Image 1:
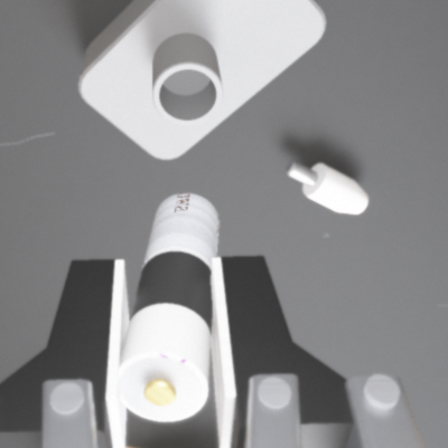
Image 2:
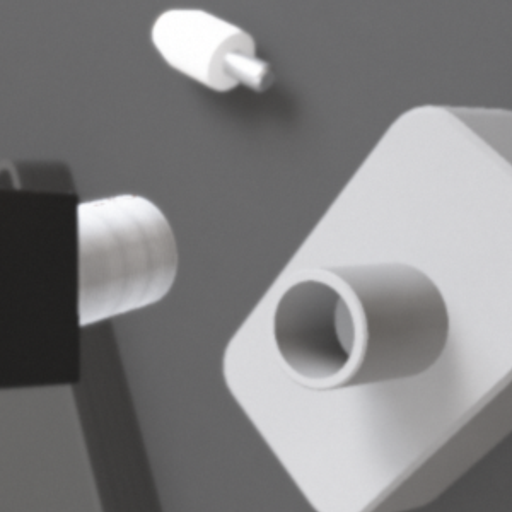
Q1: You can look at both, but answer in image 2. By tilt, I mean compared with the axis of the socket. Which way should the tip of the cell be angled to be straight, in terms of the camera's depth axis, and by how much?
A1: Toward the camera, 6°

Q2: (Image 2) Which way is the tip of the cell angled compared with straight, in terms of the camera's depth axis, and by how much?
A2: Away from the camera, 6°

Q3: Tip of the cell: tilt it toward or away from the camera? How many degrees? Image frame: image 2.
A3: Toward, 6°

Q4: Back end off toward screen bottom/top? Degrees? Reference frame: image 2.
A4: Toward screen bottom, 9°

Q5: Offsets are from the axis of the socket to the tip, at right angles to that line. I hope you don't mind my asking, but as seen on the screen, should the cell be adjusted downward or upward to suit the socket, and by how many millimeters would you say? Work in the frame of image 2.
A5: Downward, 13.1 mm

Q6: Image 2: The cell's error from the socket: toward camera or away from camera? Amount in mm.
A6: Toward camera, 2.3 mm.
